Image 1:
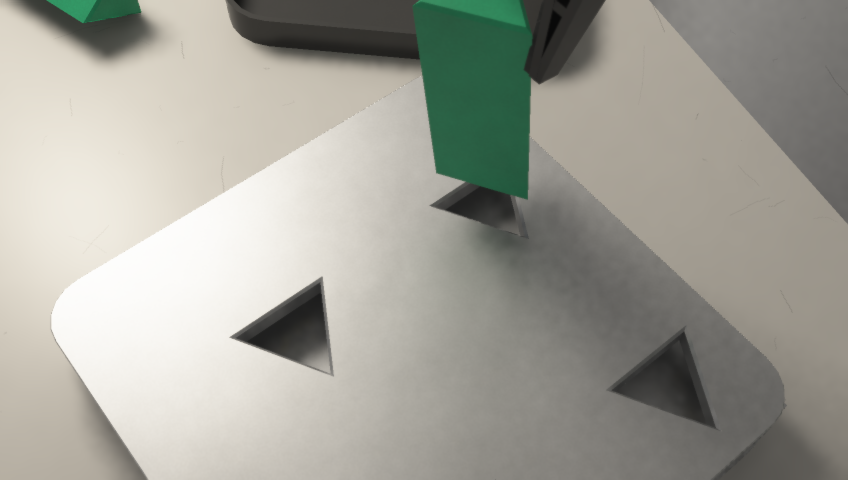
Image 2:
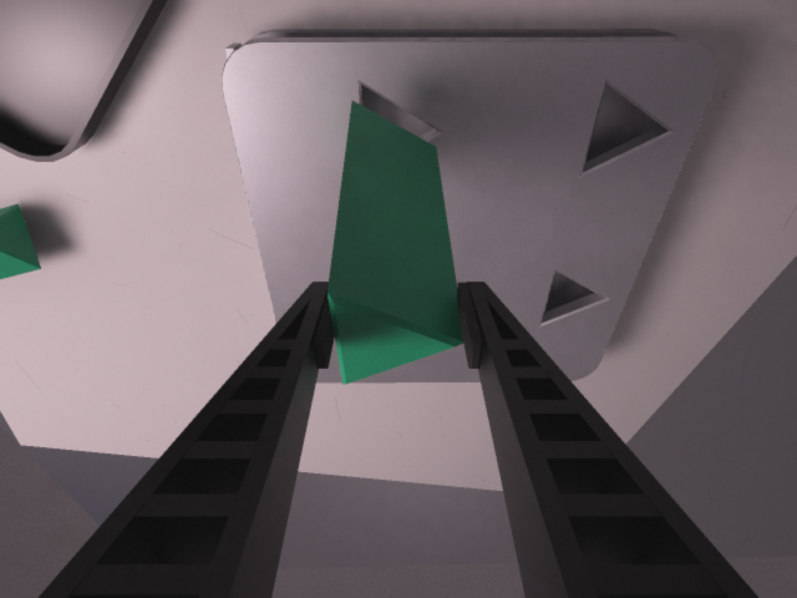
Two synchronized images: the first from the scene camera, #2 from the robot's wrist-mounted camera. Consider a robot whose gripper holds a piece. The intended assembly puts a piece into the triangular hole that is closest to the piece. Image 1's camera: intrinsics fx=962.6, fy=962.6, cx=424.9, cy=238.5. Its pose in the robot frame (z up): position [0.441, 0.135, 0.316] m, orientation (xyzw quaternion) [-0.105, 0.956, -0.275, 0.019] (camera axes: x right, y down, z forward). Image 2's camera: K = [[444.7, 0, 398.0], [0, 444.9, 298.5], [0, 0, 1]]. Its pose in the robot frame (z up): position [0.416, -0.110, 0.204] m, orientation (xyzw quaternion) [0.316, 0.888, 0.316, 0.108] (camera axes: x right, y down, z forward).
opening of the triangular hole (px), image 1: (488, 198)
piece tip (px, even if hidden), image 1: (490, 165)
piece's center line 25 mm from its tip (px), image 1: (489, 126)
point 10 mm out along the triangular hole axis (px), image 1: (490, 183)
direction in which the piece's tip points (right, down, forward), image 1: [0.08, 0.45, 0.89]
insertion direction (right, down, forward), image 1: [-0.02, 0.53, 0.85]
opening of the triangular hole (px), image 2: (388, 132)
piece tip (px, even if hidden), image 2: (382, 145)
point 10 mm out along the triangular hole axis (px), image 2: (388, 141)
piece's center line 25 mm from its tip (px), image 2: (381, 183)
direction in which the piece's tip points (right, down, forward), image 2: [-0.02, -0.73, 0.68]
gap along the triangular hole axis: 17 mm
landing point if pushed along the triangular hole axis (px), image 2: (383, 129)
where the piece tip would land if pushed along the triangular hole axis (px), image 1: (487, 193)

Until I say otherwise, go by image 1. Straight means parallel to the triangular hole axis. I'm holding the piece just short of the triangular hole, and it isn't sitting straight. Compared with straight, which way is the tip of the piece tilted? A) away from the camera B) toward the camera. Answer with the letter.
A

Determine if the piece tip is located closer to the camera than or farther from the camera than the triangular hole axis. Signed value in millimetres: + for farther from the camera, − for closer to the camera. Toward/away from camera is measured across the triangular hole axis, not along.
2

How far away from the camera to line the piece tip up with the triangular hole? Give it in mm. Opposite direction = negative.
-2

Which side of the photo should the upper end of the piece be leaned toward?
The right.

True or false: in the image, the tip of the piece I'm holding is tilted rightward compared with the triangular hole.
True

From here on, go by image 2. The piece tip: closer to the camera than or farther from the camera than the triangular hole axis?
closer

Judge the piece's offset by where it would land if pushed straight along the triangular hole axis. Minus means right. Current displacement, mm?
2 mm
